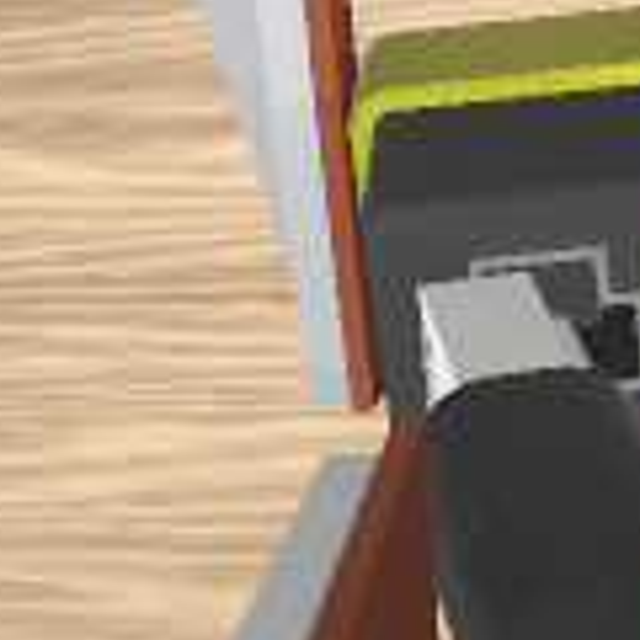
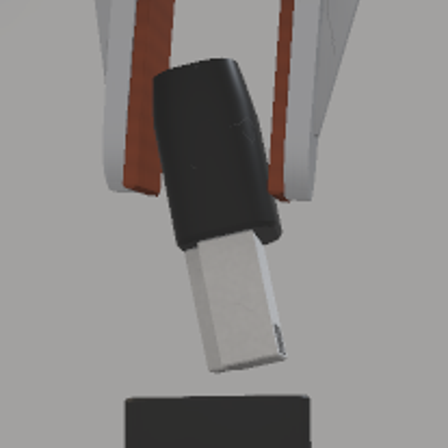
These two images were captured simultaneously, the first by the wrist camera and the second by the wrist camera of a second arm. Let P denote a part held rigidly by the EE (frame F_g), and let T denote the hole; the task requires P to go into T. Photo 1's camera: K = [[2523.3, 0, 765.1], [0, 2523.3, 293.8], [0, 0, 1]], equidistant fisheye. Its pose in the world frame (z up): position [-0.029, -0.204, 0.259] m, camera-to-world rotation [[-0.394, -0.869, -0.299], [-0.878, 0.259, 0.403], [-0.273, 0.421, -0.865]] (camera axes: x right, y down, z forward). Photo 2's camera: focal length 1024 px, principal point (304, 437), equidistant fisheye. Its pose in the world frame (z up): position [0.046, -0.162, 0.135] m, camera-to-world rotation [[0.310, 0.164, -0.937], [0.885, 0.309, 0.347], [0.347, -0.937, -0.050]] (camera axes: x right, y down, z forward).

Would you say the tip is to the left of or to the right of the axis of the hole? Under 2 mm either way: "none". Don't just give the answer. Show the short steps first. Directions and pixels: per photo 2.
Tip at (256, 363), hole at (223, 396)
Gap along the axis ≈ 3.9 mm
Pushed straight in, it lands at (256, 396)
Its miss has a component of 33.5 px to the right
Scale that way ≈ 8.28 px/mm
Offset = 33.5 / 8.28 = 4.0 mm
So: right
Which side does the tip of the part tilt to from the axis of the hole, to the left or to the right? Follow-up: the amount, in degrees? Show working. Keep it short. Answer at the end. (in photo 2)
Tip at (256, 363)
30 mm back along its center line: (208, 127)
If it were straight, that would be at (254, 120)
The difference has a component of 46.1 px to the left
At about 8.13 px/mm, that's 46.1 / 8.13 = 5.7 mm
Its back end leans asin(5.7 / 30) = 11° that way, so its tip points to the right
So: right, 11°
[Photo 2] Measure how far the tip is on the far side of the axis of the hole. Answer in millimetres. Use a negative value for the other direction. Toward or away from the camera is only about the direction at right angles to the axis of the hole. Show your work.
Photo 2: tip at (256, 363), hole at (223, 396)
Photo 1: tip at (478, 363), hole at (548, 350)
Let g be the gap along the axis, d the offset away from photo 2's camera, and s the offset to the right in photo 2
s ≈ 4.0 mm
In photo 2 it looks 3.9 mm out along the axis: 1.0 g - 0.01 d = 3.9
In photo 1 it looks 0.7 mm out along the axis: 0.45 g + 0.88 d + 0.14 s = 0.7
Solving: g = 3.9 mm, d = -1.8 mm
So: -1.8
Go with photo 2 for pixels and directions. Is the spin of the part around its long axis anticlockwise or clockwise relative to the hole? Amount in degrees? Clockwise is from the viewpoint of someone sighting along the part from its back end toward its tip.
clockwise, 4°
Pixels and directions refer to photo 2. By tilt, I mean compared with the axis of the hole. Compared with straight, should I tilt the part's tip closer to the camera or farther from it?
Farther from the camera.
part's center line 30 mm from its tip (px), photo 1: (588, 626)
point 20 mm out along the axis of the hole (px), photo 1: (554, 513)
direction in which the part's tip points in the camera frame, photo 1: [-0.28, -0.41, 0.87]
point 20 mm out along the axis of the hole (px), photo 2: (221, 233)
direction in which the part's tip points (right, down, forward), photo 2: [0.20, 0.98, 0.01]
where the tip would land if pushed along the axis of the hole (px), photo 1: (479, 335)
